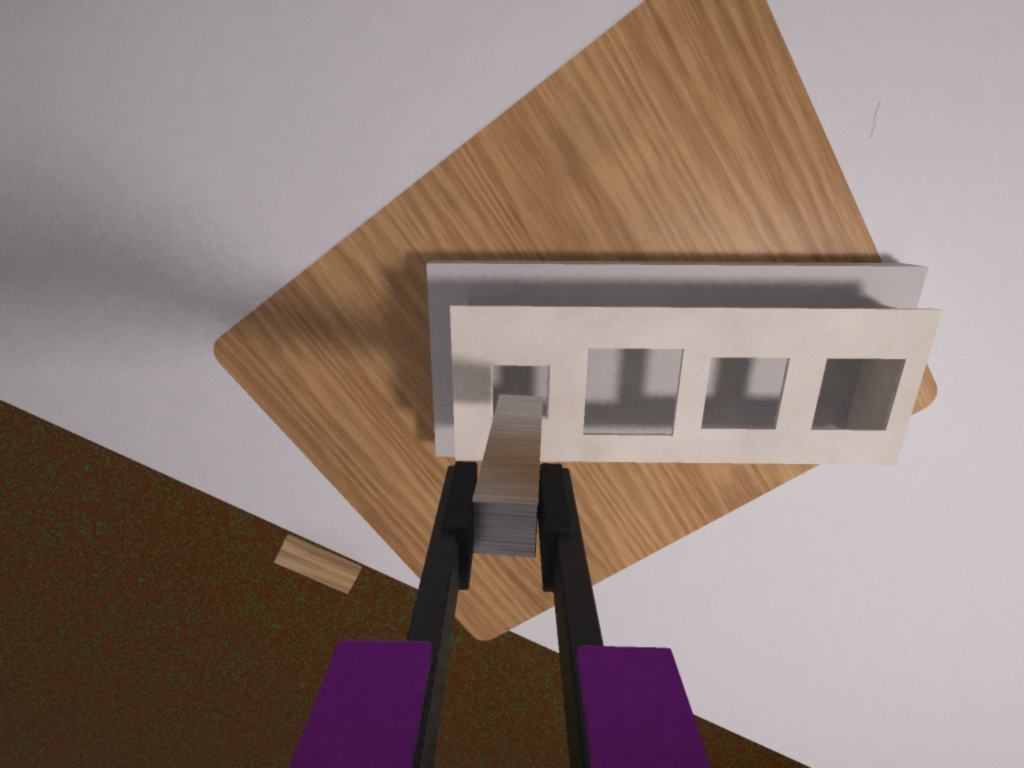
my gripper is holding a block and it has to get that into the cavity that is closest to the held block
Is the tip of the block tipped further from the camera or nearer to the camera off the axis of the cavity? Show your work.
If it were straight, the block would be seen about 23° from end-on
It's seen about 26° from end-on
Its back end leans 26 - 23 = 3° further from the camera, so its tip points nearer to the camera
Answer: Nearer
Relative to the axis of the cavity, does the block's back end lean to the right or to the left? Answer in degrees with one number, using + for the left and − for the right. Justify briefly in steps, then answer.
Tip at (520, 414)
50 mm back along its center line: (511, 482)
If it were straight, that would be at (522, 476)
The difference has a component of 11.3 px to the left
At about 3.14 px/mm, that's 11.3 / 3.14 = 3.6 mm
Its back end leans asin(3.6 / 50) = 4° that way, so its tip points to the right
Answer: +4
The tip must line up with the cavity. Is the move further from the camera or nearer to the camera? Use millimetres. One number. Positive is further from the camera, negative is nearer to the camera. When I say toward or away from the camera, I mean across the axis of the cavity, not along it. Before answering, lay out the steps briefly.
Tip at (520, 414), cavity at (520, 392)
Gap along the axis ≈ 24.0 mm
Pushed straight in, it lands at (519, 394)
Its miss has a component of 1.9 px further from the camera
Scale that way ≈ 2.03 px/mm
Offset = 1.9 / 2.03 = 0.9 mm
Answer: -0.9
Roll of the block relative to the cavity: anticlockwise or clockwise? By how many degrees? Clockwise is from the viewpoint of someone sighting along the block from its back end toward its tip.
Clockwise, 1°
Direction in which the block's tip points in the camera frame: [0.08, -0.36, 0.93]
